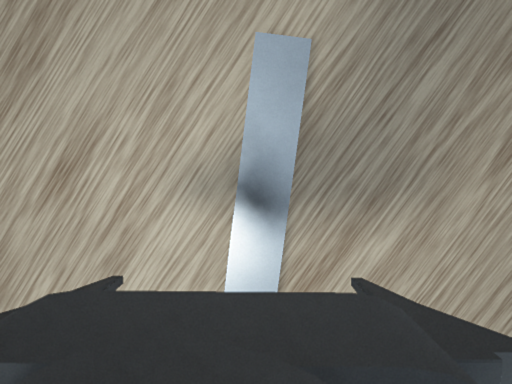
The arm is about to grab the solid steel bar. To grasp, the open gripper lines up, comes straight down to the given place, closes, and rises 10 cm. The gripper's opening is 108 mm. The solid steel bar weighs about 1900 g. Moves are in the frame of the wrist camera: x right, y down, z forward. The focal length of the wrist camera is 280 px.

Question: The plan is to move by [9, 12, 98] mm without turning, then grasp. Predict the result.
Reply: It swings in the fingers, since they grip too far from its center of mass.

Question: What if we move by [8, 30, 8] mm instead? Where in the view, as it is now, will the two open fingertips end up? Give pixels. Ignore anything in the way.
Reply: [146, 332] and [360, 335]

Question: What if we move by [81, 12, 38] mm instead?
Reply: [285, 279] and [462, 280]

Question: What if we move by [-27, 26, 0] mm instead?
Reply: [67, 333] and [294, 335]

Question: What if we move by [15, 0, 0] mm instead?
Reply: [155, 280] and [382, 281]
